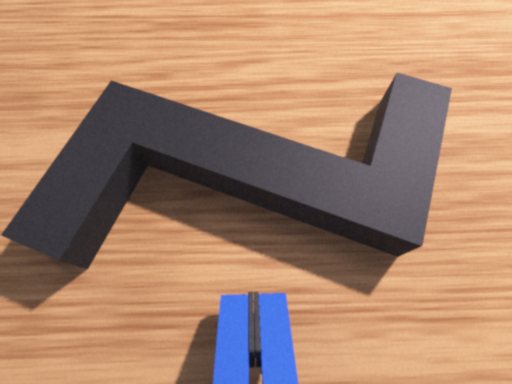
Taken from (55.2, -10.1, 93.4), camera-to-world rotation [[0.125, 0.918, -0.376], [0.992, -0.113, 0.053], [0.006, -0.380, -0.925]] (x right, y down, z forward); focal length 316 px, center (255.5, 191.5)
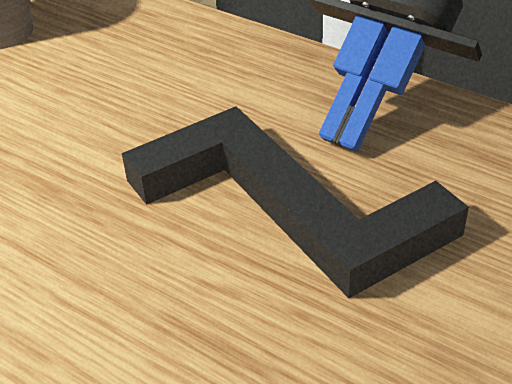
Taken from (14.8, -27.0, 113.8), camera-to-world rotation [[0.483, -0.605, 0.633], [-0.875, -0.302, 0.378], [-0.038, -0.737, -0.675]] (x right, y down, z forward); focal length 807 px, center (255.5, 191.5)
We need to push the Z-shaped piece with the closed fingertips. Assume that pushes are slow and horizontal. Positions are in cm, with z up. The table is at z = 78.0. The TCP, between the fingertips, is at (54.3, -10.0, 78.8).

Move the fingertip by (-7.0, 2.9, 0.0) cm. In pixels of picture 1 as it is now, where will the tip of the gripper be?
(291, 154)

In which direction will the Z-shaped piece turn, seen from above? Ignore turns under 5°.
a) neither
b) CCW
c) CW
b
